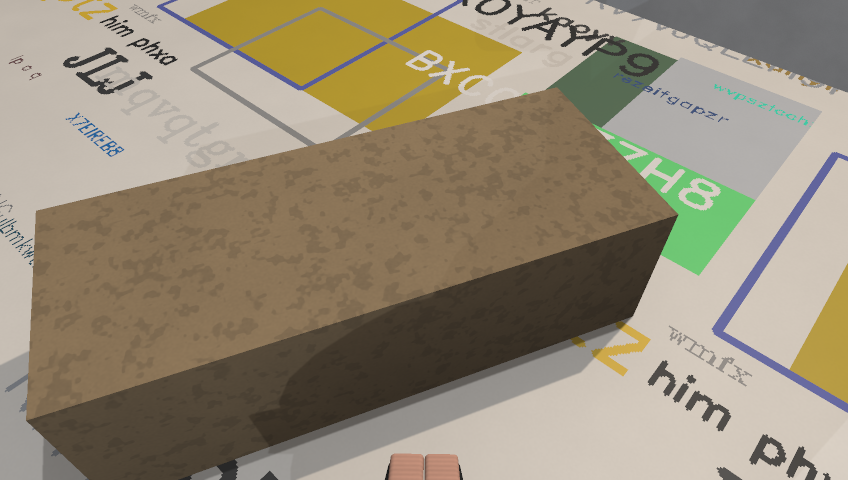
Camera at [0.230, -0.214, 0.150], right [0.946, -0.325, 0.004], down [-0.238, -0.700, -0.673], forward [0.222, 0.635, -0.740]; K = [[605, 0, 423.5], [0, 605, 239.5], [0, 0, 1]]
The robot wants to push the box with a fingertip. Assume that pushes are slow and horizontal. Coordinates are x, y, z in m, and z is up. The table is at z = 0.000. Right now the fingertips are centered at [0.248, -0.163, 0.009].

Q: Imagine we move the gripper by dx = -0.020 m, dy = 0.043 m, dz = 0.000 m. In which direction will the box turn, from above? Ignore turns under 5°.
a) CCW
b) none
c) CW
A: c

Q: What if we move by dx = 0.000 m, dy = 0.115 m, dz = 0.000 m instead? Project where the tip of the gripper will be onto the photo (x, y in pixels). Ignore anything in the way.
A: [317, 163]
